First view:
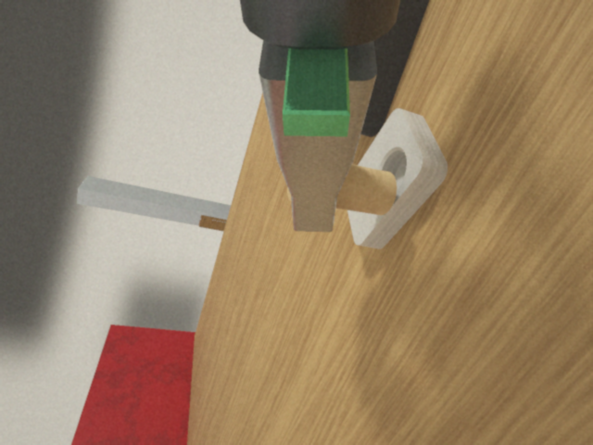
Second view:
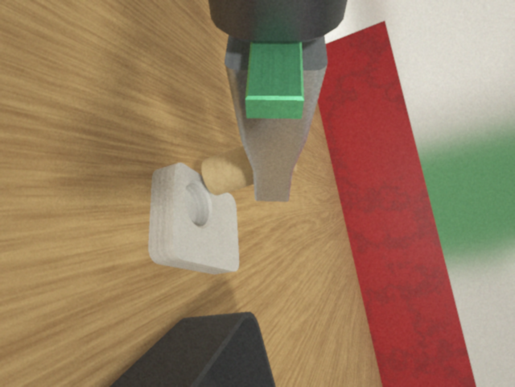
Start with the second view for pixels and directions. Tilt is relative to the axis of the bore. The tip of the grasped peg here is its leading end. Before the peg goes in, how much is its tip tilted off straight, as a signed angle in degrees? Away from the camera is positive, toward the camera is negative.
-2°
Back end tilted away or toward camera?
away
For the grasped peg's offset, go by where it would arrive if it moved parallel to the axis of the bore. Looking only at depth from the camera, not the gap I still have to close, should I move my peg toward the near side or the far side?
Toward the near side.
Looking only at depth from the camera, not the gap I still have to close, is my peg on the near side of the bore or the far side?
It's on the far side.
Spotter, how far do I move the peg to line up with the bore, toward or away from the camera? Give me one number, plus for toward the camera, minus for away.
+9.4 mm
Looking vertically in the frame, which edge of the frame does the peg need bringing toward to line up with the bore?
The bottom edge
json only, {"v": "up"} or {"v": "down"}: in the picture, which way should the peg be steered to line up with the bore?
{"v": "down"}
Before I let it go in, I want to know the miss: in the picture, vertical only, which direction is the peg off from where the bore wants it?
Up
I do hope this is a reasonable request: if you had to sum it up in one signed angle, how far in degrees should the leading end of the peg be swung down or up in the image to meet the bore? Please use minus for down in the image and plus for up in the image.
+3°
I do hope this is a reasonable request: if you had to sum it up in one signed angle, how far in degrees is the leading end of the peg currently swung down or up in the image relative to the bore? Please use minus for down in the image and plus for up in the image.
-3°
